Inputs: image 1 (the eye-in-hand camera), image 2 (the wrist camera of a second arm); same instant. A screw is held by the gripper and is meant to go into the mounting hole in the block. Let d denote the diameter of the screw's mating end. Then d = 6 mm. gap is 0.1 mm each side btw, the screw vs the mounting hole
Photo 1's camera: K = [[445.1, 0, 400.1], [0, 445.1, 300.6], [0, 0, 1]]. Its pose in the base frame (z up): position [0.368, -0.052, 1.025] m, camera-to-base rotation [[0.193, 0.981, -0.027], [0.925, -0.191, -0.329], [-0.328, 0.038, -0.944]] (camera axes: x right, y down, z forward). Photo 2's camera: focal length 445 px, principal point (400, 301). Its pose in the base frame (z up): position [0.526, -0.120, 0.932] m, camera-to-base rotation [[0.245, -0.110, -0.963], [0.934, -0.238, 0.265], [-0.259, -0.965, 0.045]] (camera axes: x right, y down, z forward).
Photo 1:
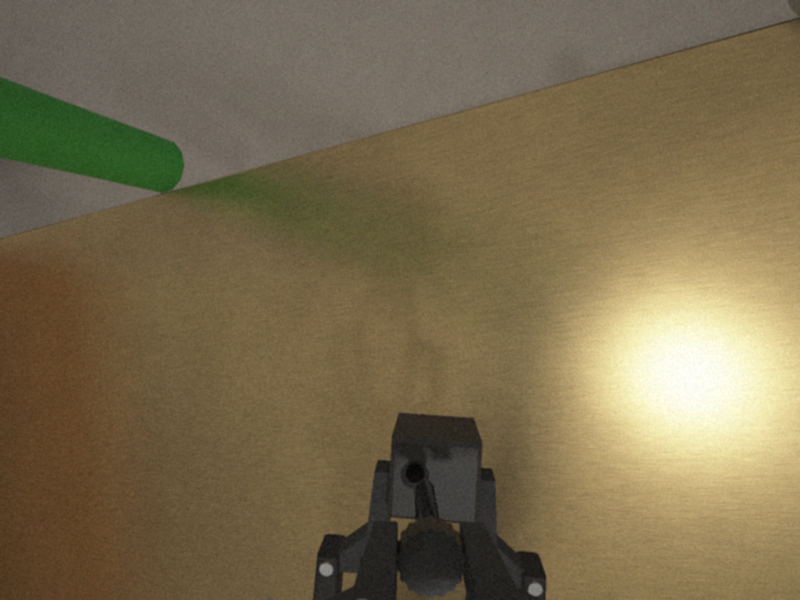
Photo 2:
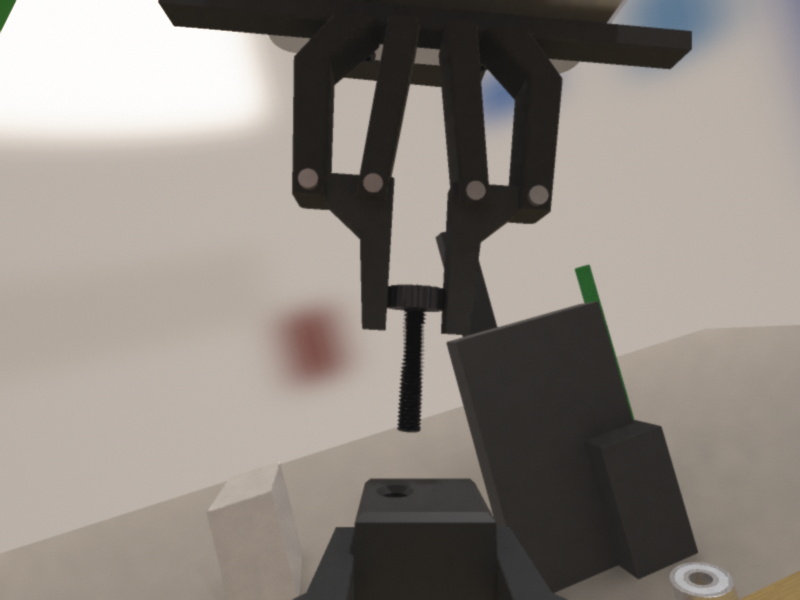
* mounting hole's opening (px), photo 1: (414, 475)
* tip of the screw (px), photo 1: (424, 489)
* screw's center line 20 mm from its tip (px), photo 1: (427, 526)
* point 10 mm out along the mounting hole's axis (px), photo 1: (413, 488)
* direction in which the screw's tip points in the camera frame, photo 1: [0.01, -0.01, 1.00]
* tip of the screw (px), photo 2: (408, 430)
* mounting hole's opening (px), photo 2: (395, 491)
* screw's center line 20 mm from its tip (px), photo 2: (413, 347)
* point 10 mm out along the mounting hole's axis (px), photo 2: (395, 447)
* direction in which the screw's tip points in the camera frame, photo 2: [-0.06, 0.99, -0.09]
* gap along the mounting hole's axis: 14 mm
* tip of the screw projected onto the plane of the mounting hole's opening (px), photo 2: (408, 489)
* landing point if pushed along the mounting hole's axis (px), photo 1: (425, 471)
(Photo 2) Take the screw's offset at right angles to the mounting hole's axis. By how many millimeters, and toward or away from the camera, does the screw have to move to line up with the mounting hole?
1 mm toward the camera.
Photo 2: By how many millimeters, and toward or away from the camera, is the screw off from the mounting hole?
1 mm away from the camera.
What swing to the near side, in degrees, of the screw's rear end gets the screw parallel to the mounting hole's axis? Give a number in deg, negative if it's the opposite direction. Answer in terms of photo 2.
0
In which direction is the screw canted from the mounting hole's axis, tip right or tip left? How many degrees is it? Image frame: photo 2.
3° left
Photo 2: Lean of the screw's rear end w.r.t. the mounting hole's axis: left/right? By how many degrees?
3° right
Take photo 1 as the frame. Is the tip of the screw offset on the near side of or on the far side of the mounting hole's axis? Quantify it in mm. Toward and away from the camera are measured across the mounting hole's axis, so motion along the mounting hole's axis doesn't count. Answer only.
2 mm to the near side
